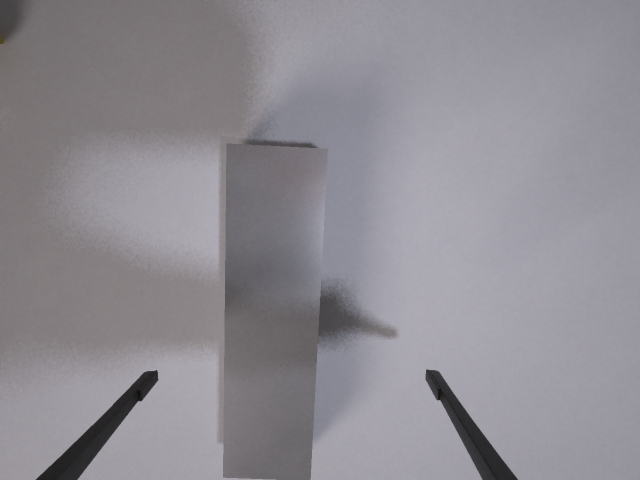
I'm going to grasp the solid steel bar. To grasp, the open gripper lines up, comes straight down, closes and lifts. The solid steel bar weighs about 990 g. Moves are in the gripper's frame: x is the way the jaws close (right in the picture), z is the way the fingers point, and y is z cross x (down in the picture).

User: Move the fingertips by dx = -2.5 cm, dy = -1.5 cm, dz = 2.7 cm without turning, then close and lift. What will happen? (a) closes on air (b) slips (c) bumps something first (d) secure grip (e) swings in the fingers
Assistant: d

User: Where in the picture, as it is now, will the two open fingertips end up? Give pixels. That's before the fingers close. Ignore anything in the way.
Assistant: (124, 314) and (354, 313)

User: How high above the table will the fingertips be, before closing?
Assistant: 0.7 cm

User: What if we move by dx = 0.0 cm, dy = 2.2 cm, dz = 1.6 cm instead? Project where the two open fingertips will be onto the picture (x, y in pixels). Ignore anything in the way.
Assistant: (176, 402) and (413, 401)

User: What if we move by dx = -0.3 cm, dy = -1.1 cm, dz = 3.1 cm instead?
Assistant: (177, 318) and (400, 318)
